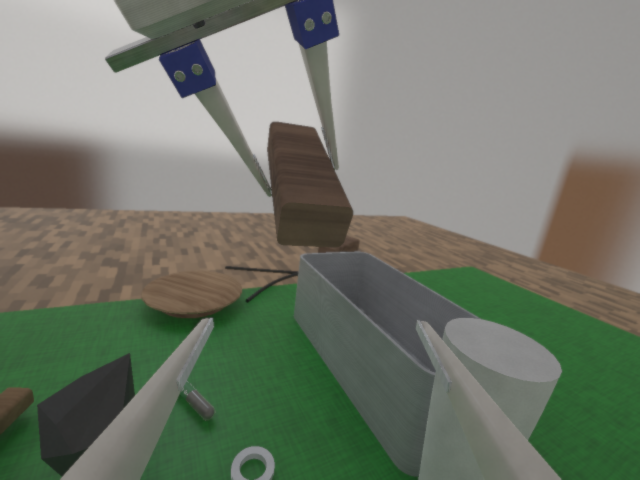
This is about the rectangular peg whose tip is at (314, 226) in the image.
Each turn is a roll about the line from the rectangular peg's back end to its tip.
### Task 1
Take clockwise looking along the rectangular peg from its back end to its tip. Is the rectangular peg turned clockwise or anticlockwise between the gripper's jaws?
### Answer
anticlockwise
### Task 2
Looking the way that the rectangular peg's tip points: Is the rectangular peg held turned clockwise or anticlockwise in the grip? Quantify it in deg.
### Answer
28° anticlockwise
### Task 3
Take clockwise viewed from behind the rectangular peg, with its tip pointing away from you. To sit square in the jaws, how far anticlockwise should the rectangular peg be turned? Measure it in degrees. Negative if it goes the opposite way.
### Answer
-28
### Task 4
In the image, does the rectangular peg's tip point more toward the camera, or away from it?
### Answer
toward
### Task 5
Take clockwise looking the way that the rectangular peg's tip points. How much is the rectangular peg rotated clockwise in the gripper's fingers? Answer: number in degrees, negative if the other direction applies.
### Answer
-28
